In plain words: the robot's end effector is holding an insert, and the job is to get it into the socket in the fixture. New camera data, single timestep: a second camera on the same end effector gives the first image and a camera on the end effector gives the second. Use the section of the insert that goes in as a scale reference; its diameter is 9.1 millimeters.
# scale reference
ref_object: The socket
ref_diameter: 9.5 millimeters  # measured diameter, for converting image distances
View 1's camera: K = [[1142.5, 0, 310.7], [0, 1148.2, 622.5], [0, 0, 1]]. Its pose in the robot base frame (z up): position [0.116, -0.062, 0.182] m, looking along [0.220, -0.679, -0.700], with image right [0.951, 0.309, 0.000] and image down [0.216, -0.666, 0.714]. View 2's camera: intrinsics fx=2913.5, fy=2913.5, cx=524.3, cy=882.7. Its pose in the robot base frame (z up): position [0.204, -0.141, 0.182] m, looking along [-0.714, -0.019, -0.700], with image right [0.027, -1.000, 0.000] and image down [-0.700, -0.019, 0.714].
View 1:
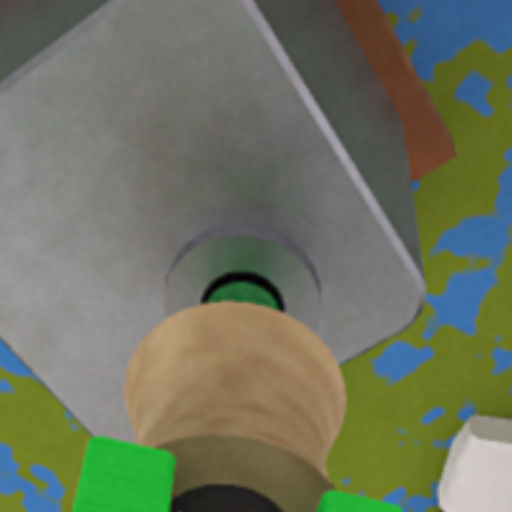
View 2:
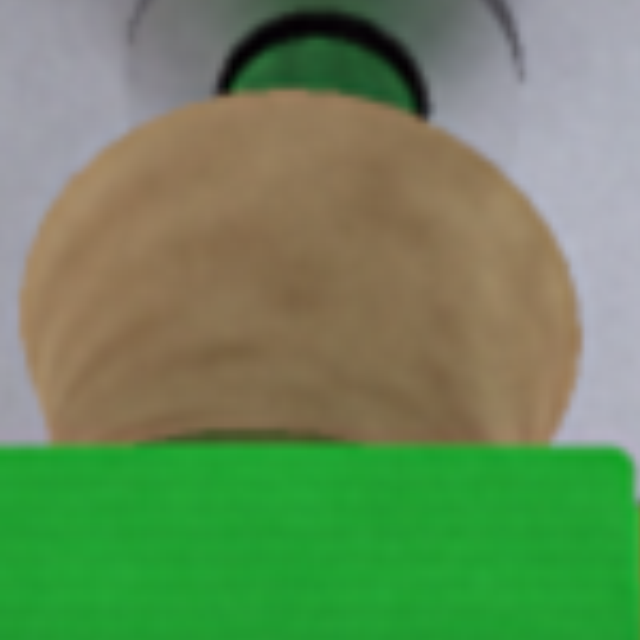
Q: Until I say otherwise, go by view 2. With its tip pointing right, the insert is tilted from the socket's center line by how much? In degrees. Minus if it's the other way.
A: 0
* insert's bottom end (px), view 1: [242, 315]
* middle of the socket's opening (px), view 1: [242, 309]
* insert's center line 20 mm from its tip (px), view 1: [234, 412]
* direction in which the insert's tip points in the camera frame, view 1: [0.00, -0.71, 0.70]
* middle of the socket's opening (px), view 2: [323, 107]
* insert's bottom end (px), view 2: [321, 121]
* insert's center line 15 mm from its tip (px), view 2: [305, 302]
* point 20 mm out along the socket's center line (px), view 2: [300, 352]
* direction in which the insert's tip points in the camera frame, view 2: [0.00, -0.71, 0.70]
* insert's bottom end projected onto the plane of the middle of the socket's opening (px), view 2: [323, 107]
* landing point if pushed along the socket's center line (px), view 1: [242, 309]

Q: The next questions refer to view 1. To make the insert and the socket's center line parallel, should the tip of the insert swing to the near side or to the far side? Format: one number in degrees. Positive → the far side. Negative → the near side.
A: 0

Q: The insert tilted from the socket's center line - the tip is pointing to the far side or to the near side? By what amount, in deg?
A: 0 degrees
